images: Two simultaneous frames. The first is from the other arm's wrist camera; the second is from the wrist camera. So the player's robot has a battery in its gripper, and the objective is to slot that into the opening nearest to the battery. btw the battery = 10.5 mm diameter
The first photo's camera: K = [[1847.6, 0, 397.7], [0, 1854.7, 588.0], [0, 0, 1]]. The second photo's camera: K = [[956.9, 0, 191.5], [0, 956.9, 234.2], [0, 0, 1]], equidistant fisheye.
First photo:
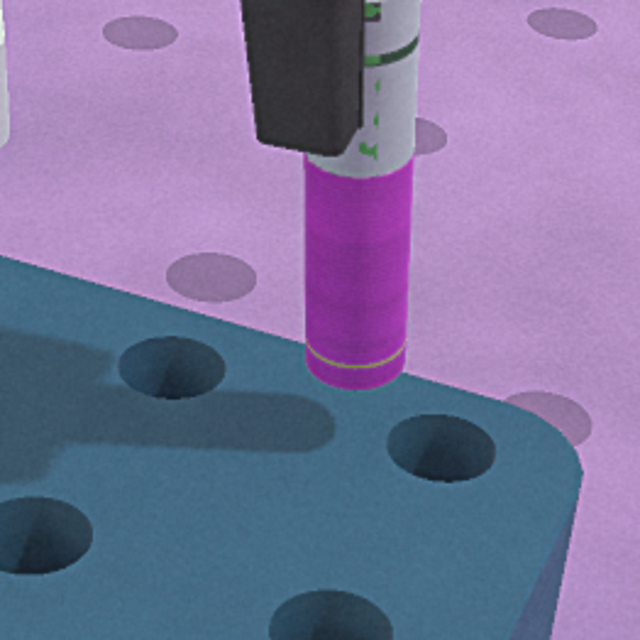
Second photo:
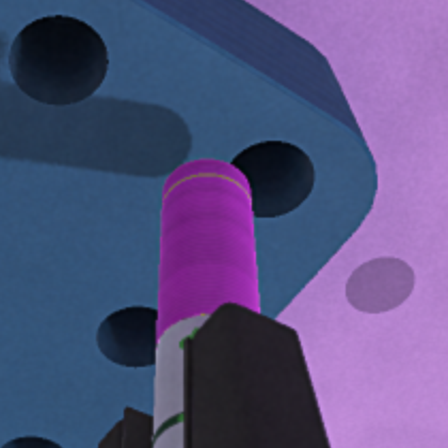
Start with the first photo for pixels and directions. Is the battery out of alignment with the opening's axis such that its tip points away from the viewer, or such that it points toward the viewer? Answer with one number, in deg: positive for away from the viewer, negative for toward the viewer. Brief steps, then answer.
Tip at (355, 360)
20 mm back along its center line: (358, 199)
If it were straight, that would be at (370, 190)
The difference has a component of 9.2 px toward the viewer
At about 5.28 px/mm, that's 9.2 / 5.28 = 1.7 mm
Its rear end leans asin(1.7 / 20) = 5° that way, so its tip points away from the viewer
Final answer: 5

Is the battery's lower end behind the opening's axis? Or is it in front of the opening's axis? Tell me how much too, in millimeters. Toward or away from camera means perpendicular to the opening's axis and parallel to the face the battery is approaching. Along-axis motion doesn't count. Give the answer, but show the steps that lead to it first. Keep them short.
The first photo: tip at (355, 360), opening at (441, 447)
The second photo: tip at (206, 193), opening at (269, 180)
Let g be the gap along the axis, d the offset away from the first photo's camera, and s the offset to the right in the first photo
s ≈ -10.1 mm
In the first photo it looks 7.8 mm out along the axis: 0.8 g + 0.61 d + 0.02 s = 7.8
In the second photo it looks -0.5 mm out along the axis: 0.55 g - 0.69 d + 0.46 s = -0.5
Solving: g = 9.1 mm, d = 1.2 mm
Final answer: 1.2 mm behind

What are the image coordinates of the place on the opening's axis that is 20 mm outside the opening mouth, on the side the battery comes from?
(462, 288)

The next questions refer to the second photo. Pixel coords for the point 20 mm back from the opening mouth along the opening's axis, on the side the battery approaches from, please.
(295, 274)

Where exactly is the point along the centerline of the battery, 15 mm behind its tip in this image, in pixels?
(208, 277)

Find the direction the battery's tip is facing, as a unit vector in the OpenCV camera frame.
[0.00, -0.64, 0.77]

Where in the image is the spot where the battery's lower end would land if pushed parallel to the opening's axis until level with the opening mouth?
(199, 154)

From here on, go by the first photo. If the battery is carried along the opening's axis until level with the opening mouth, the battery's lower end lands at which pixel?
(349, 429)

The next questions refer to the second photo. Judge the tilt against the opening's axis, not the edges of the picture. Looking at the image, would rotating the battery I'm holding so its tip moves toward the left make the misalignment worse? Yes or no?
No

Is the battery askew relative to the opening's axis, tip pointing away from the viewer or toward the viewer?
toward
